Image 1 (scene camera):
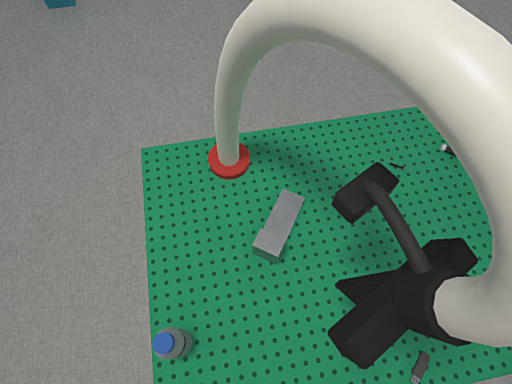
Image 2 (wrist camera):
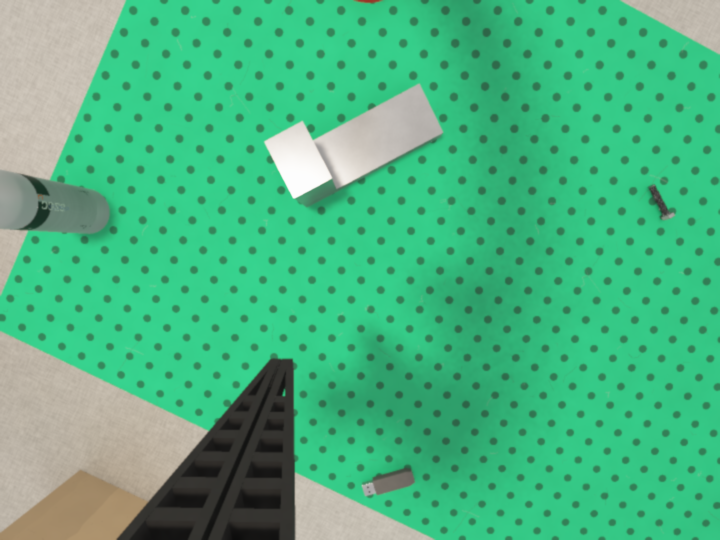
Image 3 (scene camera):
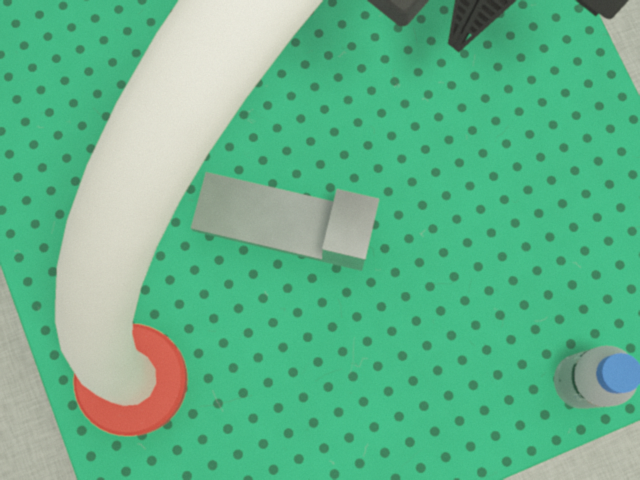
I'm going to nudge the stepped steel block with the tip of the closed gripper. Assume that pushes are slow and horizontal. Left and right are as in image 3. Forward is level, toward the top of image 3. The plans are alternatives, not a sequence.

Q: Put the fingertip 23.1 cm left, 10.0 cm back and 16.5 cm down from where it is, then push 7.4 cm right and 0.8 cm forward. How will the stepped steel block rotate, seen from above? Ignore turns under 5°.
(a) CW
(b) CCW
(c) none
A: c

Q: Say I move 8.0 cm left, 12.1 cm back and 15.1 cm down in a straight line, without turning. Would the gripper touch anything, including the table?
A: Yes

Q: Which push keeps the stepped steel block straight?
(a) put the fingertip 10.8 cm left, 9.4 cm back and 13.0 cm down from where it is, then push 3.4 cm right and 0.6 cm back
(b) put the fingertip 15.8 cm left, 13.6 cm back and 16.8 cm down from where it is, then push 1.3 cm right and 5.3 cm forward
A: (a)

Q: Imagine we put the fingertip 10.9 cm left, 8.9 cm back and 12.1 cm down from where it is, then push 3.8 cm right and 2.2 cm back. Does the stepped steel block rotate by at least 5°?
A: No

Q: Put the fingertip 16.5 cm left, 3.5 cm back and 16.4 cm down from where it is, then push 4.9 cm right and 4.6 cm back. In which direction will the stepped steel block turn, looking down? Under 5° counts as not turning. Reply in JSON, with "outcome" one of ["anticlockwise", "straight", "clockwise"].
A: {"outcome": "anticlockwise"}
